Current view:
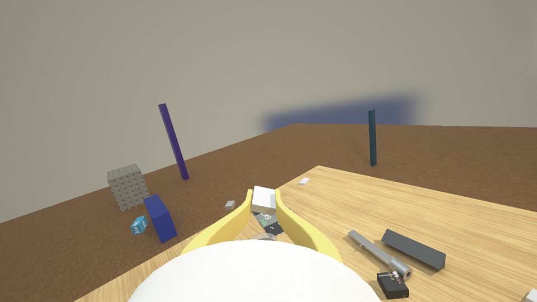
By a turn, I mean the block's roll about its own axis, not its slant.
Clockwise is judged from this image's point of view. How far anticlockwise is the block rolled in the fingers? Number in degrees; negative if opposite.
-13

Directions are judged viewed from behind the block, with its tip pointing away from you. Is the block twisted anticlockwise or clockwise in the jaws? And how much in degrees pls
Clockwise, 13 deg

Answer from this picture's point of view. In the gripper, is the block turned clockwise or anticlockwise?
Clockwise

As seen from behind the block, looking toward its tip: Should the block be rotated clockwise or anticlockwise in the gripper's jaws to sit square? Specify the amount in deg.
Anticlockwise, 13 deg
